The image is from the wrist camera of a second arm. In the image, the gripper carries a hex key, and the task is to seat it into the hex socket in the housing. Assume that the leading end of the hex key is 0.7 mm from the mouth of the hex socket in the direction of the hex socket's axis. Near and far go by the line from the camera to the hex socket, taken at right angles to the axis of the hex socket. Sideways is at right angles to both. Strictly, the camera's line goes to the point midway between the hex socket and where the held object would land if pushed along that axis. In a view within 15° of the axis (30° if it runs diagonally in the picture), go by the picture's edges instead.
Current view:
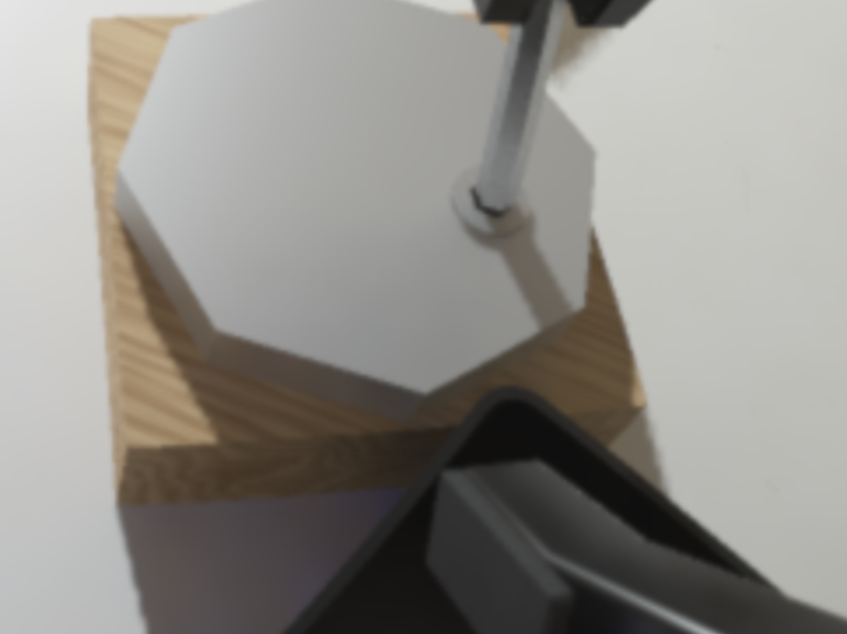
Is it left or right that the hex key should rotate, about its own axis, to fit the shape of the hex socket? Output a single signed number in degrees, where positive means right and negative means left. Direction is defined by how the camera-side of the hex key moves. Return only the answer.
0
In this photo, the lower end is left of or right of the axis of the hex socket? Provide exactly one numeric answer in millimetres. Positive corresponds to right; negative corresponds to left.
1
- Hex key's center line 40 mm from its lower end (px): [533, 37]
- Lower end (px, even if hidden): [495, 196]
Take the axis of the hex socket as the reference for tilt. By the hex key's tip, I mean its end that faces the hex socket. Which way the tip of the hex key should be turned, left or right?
It should be turned to the left.
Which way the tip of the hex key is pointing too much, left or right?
It points too much to the right.
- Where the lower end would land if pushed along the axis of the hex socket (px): [494, 198]
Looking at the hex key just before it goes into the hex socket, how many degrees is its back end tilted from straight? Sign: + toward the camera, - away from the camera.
-4°
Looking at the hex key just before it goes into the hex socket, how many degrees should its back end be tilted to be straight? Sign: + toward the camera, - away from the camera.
+4°
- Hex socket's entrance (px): [491, 198]
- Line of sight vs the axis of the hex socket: 41°
